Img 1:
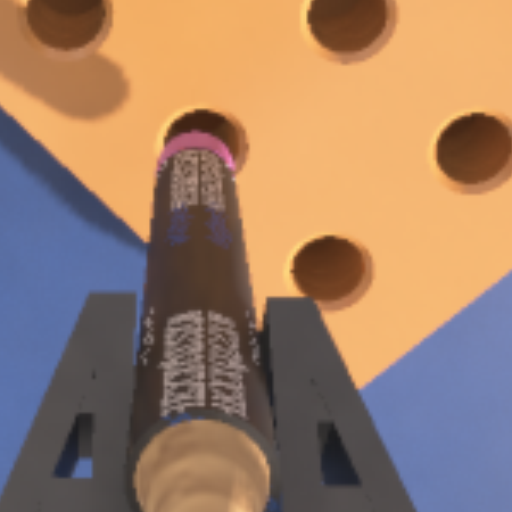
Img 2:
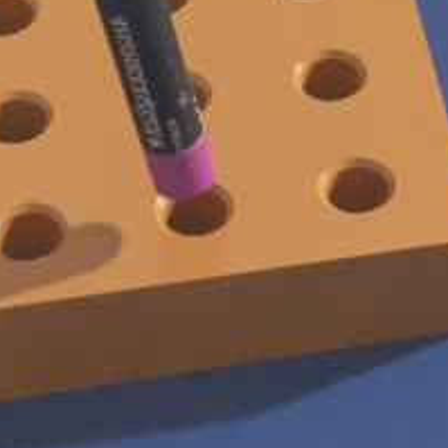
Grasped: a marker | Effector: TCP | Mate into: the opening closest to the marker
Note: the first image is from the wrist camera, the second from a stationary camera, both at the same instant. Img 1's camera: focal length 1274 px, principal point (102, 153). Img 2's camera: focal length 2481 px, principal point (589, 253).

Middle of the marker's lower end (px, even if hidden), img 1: (194, 168)
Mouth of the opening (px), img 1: (201, 148)
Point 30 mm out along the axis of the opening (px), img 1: (213, 227)
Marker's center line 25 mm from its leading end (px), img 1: (195, 211)
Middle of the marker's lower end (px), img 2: (186, 181)
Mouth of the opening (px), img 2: (194, 208)
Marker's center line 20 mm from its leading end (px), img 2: (160, 99)
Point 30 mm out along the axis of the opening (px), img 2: (181, 89)
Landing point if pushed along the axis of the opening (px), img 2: (189, 213)
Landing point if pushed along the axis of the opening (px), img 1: (192, 148)
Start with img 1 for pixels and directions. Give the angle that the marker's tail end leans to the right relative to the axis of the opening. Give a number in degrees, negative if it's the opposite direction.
-1.2
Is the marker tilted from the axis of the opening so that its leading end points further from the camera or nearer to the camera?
Further
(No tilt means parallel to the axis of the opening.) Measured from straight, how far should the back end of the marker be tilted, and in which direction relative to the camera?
8.8°, away from the camera
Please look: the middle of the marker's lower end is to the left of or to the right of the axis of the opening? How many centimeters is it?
0.15 cm left
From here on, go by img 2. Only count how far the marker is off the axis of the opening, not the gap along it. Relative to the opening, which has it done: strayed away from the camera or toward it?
toward
